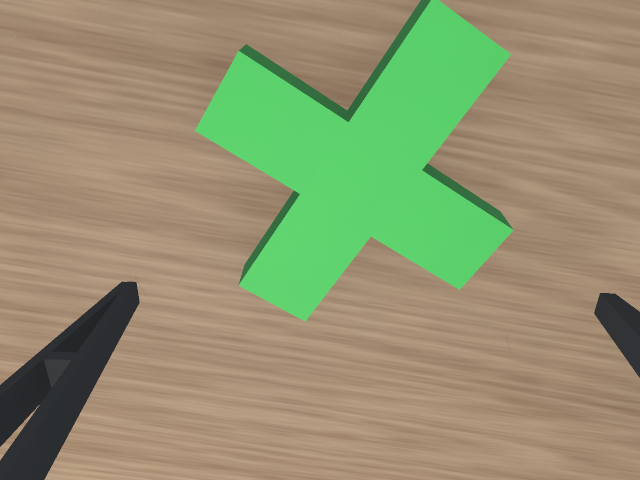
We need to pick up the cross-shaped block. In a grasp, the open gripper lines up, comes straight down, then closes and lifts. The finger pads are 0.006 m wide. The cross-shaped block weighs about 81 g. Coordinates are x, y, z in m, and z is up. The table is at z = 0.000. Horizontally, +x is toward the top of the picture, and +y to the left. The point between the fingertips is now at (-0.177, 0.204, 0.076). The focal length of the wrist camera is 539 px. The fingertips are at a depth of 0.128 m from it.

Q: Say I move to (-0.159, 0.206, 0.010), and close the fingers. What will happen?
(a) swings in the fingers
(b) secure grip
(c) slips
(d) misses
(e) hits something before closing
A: b

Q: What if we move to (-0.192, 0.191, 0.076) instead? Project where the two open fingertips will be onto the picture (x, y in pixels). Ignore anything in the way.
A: (199, 343) and (637, 353)

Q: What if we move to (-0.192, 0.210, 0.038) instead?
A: (167, 265) and (514, 273)

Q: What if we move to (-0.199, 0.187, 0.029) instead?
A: (243, 271) and (570, 278)

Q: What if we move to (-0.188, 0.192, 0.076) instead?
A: (193, 330) and (636, 341)

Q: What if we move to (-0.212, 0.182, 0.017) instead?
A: (264, 287) and (564, 295)

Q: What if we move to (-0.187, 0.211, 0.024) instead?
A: (172, 233) and (500, 240)
